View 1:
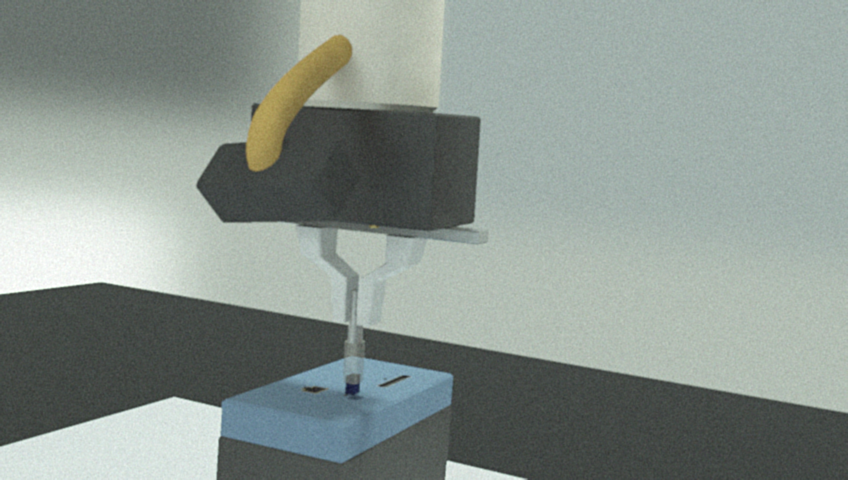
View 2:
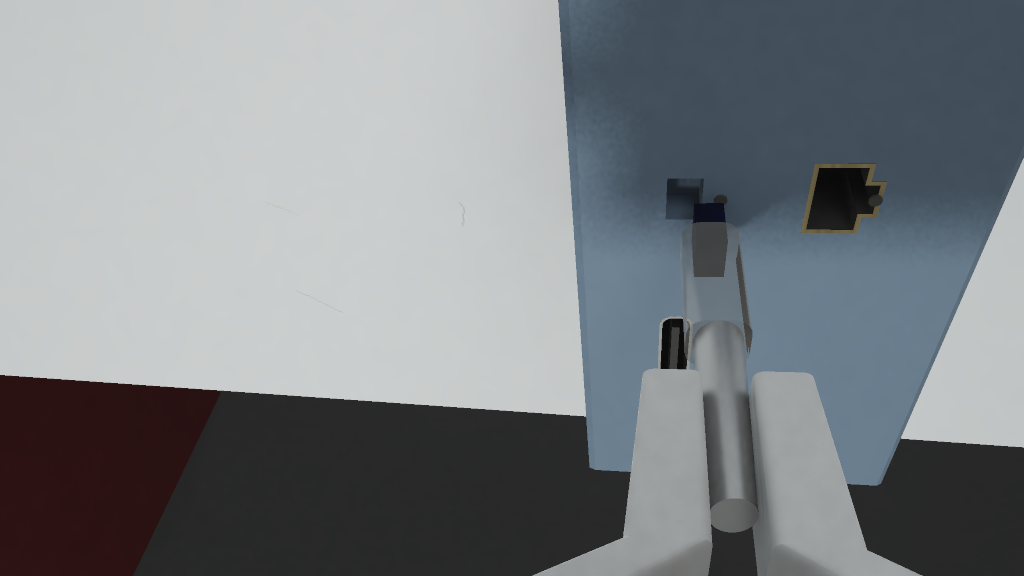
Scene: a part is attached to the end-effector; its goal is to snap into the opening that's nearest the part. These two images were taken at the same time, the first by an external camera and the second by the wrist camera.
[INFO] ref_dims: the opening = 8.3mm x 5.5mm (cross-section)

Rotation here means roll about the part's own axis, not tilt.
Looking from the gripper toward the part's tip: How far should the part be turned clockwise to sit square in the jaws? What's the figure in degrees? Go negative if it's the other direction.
0
